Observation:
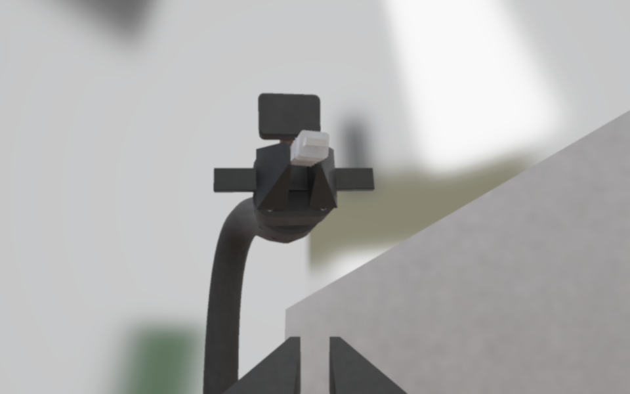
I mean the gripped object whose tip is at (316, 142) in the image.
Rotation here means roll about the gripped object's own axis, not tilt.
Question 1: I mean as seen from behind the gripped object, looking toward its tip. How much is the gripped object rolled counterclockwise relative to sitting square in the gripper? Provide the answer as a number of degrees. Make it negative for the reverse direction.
5
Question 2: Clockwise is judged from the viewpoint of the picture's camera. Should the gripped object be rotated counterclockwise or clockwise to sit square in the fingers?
counterclockwise
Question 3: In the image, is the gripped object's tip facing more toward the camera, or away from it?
toward
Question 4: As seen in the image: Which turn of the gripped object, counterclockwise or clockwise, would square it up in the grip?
counterclockwise
